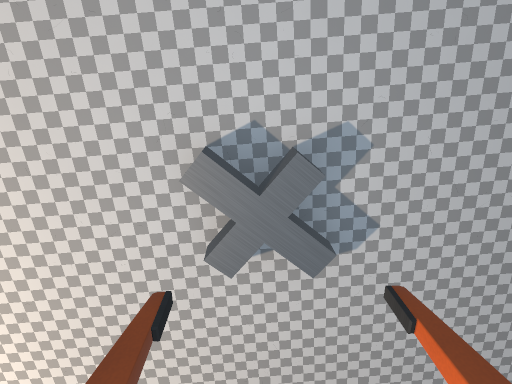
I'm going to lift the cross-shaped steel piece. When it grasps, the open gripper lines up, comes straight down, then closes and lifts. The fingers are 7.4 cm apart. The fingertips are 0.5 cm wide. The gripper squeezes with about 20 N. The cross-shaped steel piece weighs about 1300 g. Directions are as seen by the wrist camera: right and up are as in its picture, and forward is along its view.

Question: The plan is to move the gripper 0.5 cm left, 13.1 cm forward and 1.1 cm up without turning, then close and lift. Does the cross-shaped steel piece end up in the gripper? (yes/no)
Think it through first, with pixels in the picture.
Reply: Open fingertips: (213, 223) and (306, 221)
Their height above the table: 2.8 cm
Way in: clear.
Between the pads: nothing. They close 0.3 cm short of it.
Answer: no

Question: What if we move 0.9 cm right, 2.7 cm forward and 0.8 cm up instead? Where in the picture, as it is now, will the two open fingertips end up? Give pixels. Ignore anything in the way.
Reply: (211, 255) and (378, 251)

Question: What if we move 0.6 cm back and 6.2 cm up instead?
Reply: (167, 113) and (391, 111)

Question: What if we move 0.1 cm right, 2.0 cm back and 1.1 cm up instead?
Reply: (155, 280) and (416, 274)

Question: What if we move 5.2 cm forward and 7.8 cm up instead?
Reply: (201, 113) and (340, 111)

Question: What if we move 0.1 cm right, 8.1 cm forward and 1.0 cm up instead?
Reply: (212, 233) and (329, 230)

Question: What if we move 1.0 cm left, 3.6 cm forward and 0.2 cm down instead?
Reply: (172, 273) and (328, 269)

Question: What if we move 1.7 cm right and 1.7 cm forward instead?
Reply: (227, 281) and (407, 276)

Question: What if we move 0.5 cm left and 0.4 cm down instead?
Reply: (159, 309) and (370, 303)
